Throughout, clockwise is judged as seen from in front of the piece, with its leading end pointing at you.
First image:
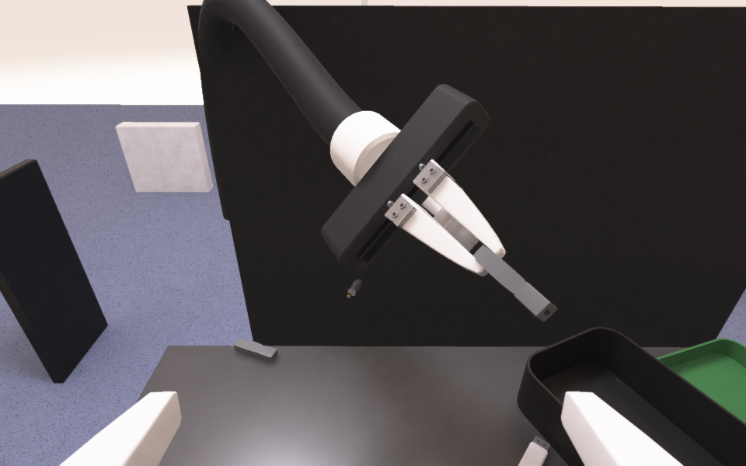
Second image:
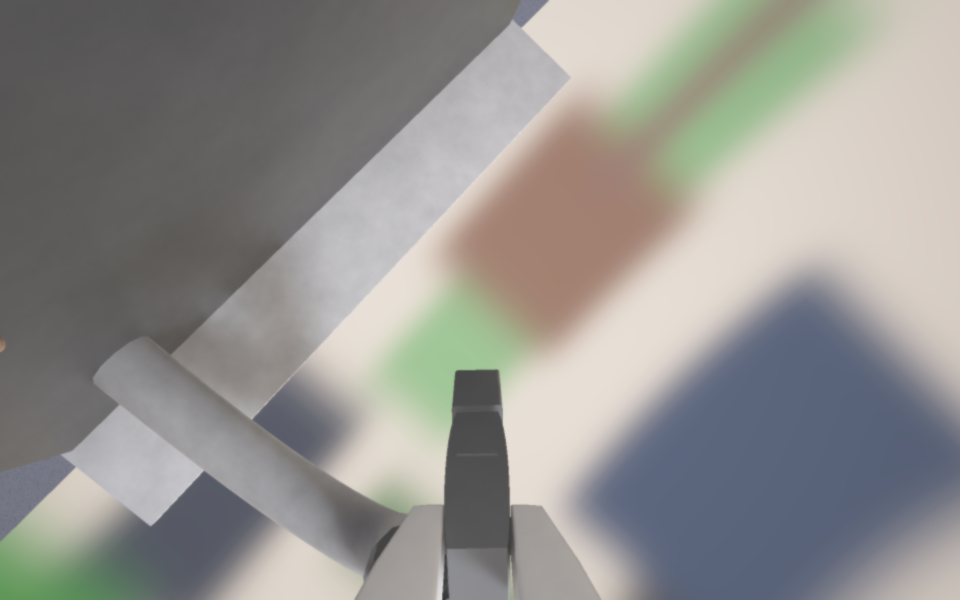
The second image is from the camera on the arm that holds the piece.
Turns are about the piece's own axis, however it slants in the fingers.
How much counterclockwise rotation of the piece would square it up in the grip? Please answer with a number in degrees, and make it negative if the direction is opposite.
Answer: 2
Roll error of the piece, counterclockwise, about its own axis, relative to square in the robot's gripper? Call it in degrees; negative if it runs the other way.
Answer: -2
